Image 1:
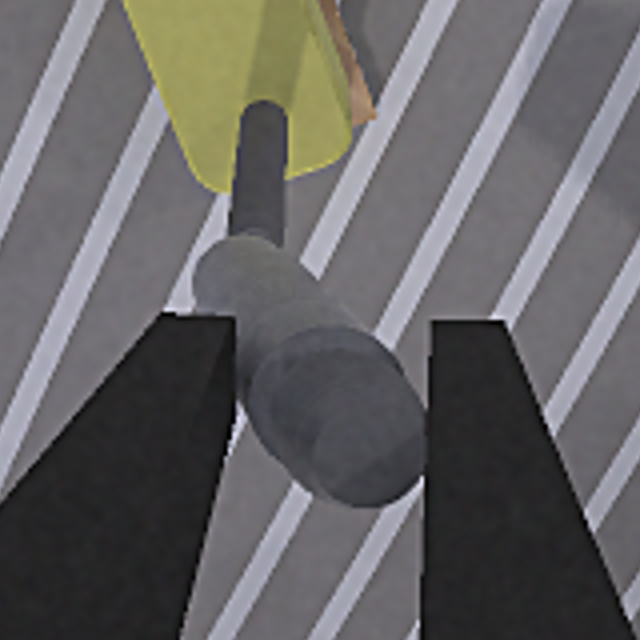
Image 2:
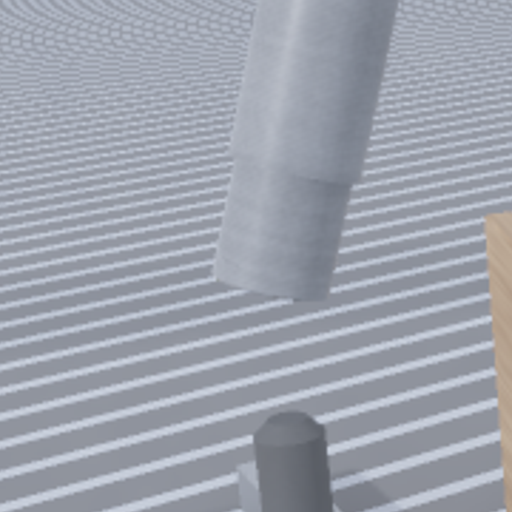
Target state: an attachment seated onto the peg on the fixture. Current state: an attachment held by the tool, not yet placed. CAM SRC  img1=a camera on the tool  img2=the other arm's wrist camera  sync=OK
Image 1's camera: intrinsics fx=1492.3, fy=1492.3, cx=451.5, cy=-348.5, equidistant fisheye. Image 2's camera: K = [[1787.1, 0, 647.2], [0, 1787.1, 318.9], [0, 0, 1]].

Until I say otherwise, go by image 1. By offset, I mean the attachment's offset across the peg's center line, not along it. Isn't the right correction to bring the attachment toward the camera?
No

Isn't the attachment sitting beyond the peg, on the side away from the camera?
No

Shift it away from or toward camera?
Away

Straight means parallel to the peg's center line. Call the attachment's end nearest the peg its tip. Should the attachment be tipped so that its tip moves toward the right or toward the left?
Its tip should move toward the right.

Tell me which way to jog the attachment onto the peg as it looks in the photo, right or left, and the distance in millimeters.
Right, 1.1 millimeters

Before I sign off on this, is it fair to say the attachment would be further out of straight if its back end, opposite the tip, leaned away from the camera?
No

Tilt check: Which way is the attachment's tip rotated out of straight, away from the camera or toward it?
The tip is rotated 16° away from the camera.

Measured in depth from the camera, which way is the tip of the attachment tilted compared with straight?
Away from the camera
